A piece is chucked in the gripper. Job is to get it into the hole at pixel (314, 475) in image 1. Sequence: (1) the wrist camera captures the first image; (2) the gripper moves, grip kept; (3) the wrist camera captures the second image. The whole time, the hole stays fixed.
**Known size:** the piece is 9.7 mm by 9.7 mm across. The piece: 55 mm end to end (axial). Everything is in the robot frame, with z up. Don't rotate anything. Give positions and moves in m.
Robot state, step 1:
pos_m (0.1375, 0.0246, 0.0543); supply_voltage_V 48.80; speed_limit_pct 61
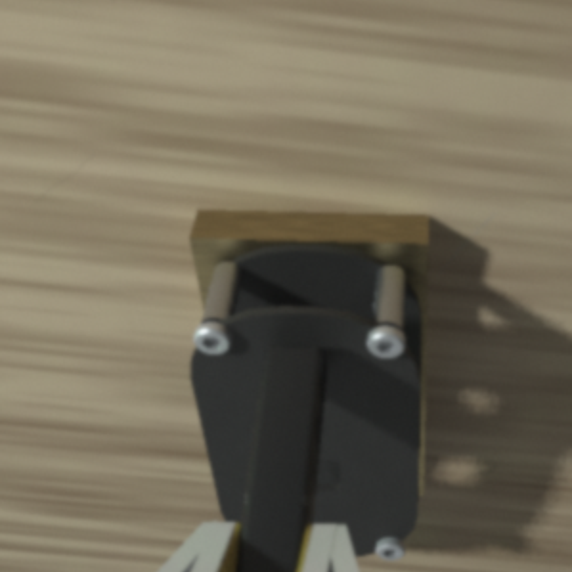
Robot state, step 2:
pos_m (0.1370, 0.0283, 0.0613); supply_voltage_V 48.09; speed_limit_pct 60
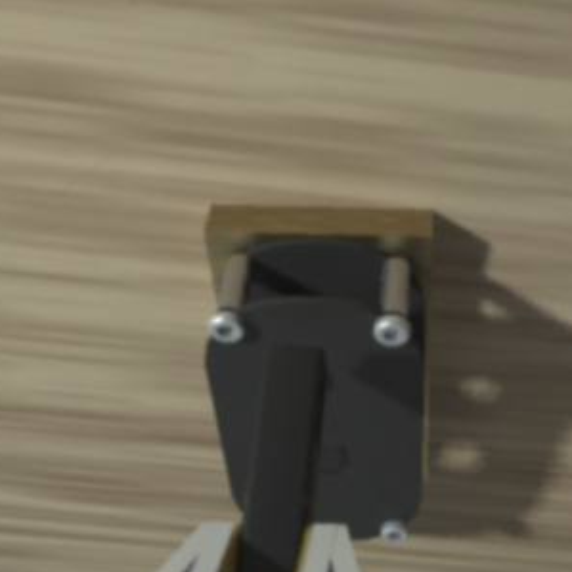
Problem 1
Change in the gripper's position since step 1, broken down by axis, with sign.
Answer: (-0.0005, 0.0037, 0.0070)
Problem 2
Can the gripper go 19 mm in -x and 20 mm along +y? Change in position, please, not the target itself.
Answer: (-0.0190, 0.0200, 0.0000)
